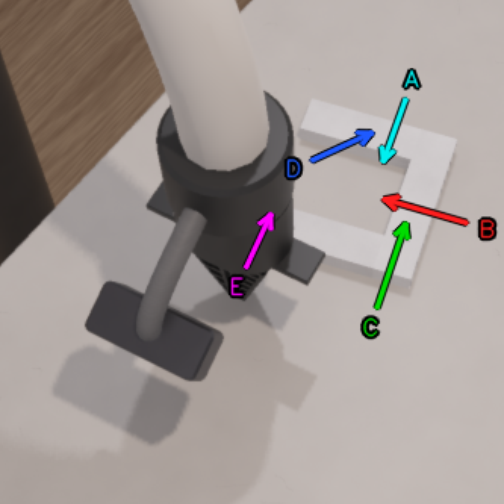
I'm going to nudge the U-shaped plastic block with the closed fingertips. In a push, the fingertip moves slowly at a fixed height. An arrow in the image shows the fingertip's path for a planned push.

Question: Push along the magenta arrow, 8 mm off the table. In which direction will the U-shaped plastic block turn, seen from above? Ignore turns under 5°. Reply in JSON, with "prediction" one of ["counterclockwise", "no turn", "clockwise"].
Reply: {"prediction": "clockwise"}
